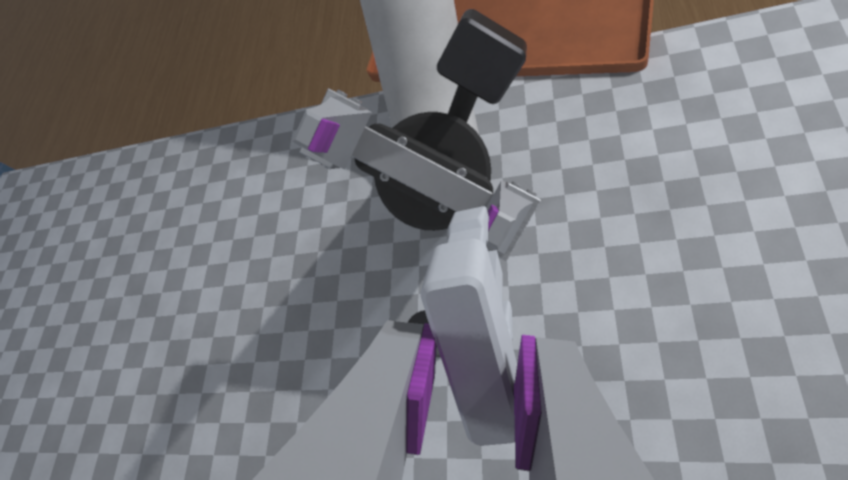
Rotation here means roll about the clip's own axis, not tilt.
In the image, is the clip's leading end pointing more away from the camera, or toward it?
away

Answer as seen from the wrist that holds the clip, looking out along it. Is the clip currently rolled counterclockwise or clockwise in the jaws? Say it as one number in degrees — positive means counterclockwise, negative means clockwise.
18
